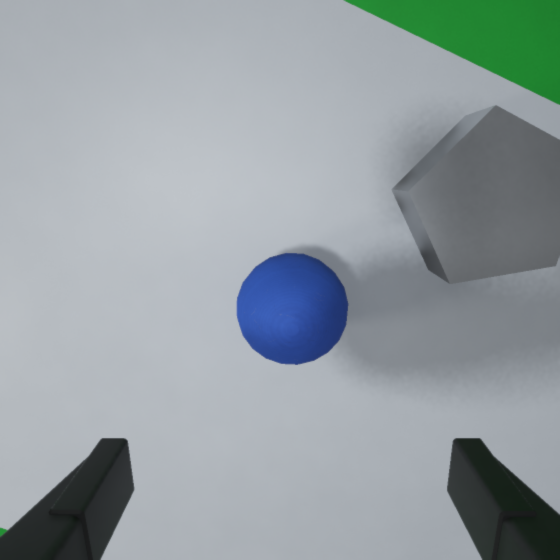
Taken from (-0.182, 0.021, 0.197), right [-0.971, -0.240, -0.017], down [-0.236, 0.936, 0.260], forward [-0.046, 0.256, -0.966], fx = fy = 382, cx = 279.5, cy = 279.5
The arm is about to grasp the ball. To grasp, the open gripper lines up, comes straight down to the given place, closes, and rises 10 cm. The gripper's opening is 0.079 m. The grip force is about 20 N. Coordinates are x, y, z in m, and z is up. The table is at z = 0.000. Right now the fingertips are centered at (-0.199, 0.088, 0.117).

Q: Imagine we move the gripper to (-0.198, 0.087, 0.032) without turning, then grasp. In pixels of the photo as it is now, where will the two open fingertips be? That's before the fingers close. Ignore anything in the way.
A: (200, 328) and (370, 327)

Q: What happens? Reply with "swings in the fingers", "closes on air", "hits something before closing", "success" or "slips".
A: success

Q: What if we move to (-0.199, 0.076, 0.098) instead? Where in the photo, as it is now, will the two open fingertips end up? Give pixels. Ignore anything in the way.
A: (163, 382) and (436, 381)

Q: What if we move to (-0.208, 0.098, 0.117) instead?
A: (159, 502) and (467, 503)
